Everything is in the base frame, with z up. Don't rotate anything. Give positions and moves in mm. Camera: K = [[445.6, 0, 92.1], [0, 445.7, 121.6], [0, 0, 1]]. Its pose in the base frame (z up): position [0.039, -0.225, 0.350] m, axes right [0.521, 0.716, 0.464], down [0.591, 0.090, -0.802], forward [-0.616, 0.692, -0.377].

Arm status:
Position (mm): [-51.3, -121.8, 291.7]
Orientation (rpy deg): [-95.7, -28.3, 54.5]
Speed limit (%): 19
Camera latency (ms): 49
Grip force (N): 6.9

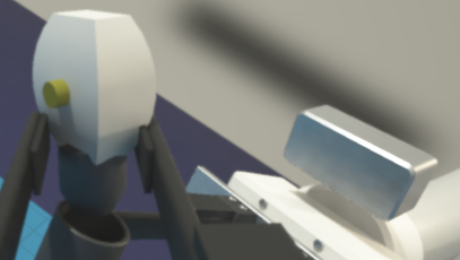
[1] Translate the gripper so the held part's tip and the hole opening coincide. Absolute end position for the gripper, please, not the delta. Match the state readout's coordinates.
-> [-47.0, -122.8, 289.2]
